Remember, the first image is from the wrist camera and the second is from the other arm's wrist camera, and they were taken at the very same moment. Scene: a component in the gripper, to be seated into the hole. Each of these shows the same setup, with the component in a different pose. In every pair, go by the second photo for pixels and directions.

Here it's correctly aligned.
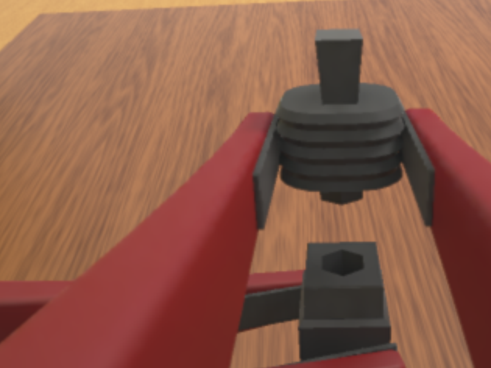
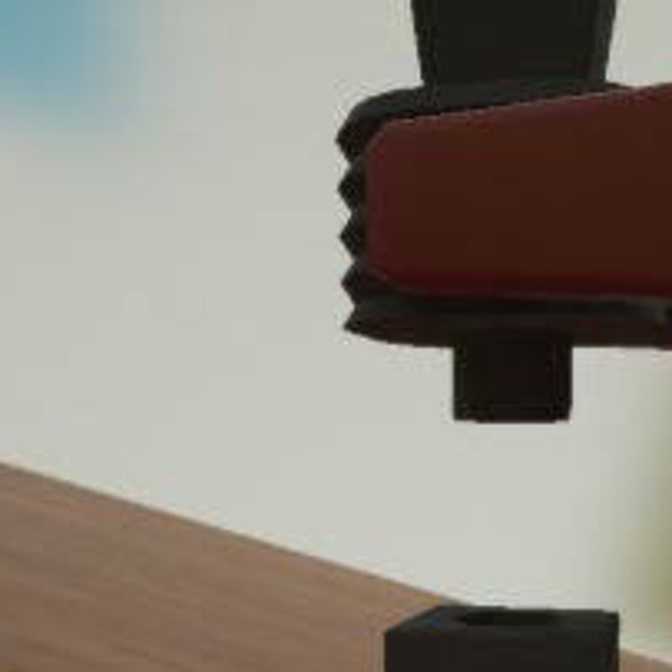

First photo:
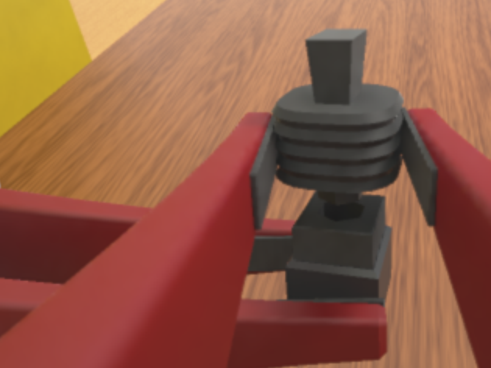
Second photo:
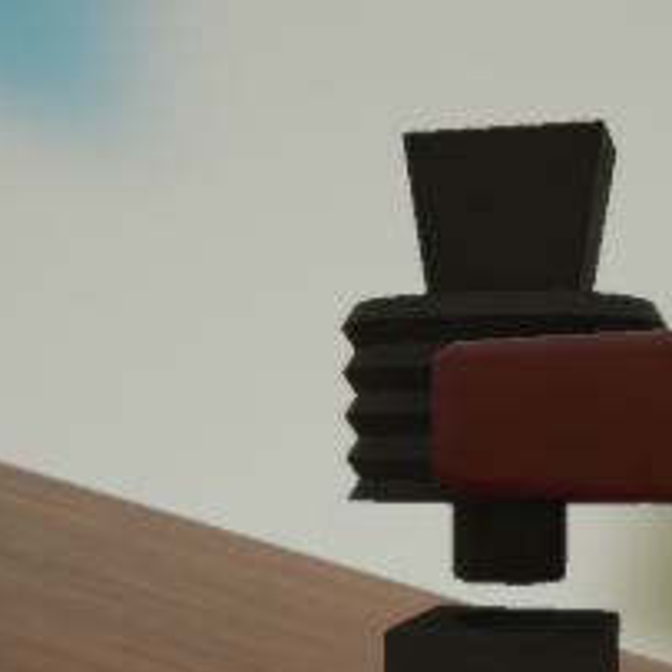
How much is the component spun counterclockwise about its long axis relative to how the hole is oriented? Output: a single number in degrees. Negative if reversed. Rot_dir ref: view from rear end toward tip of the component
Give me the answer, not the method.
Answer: 0

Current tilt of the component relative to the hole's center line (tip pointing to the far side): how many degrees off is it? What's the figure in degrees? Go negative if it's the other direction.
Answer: 0

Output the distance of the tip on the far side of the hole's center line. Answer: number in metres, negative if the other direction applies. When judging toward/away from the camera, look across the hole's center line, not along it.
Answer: 0.0000
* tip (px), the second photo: (508, 579)

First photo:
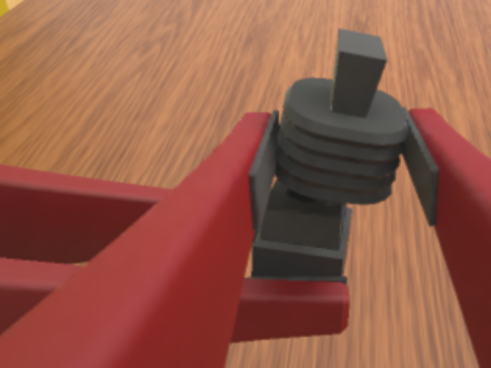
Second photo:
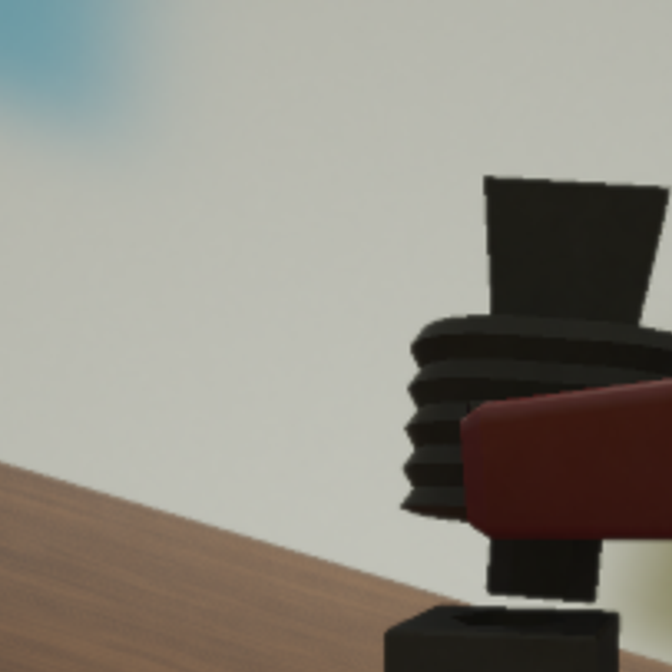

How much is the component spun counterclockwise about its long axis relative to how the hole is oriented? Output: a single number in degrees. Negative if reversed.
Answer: +7

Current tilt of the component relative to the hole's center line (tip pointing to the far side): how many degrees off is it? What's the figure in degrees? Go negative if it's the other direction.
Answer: -7

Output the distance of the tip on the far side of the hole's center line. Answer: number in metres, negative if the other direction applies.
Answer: +0.0040
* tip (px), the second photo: (540, 599)
